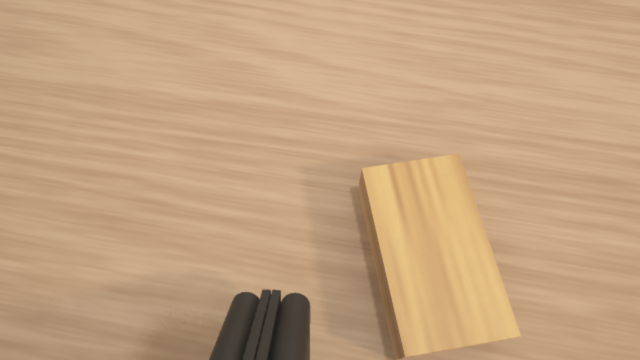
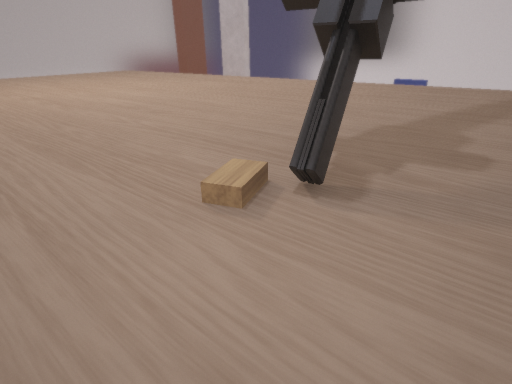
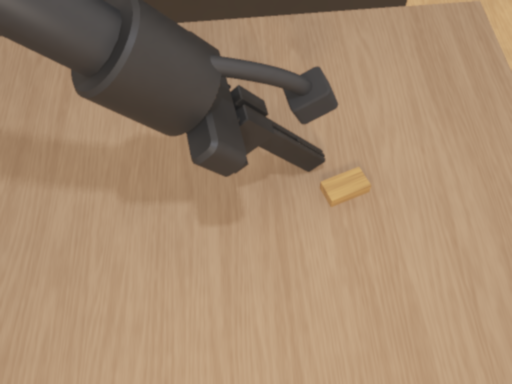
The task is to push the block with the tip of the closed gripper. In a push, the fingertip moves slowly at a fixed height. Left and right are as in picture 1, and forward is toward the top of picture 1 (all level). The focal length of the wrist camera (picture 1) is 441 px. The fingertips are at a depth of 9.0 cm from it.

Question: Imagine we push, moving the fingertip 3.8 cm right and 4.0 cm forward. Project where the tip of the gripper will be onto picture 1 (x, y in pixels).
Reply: (437, 163)

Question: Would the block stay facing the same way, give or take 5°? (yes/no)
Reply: no

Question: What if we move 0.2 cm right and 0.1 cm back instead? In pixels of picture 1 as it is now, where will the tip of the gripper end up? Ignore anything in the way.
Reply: (282, 346)
